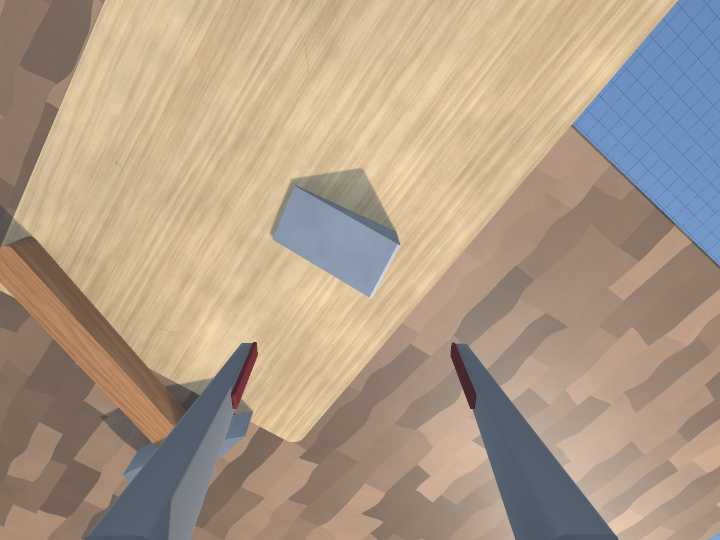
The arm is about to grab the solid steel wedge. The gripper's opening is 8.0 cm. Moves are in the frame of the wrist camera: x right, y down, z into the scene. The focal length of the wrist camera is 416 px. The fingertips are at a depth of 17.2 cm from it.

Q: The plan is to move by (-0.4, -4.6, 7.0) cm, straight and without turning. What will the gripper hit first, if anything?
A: Nothing

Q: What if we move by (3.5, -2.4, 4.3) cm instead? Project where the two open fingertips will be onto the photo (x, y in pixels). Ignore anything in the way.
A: (346, 287) and (500, 287)

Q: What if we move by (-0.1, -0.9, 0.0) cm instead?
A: (254, 326) and (447, 327)

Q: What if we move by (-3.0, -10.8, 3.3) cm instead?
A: (213, 116) and (376, 117)

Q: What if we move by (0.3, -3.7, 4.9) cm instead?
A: (286, 260) and (437, 261)

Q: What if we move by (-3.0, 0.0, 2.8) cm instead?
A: (209, 337) and (376, 337)

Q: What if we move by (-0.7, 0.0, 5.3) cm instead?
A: (267, 329) and (415, 330)

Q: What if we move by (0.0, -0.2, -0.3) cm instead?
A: (255, 345) and (452, 346)

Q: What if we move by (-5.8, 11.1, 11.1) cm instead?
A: (213, 480) and (330, 480)
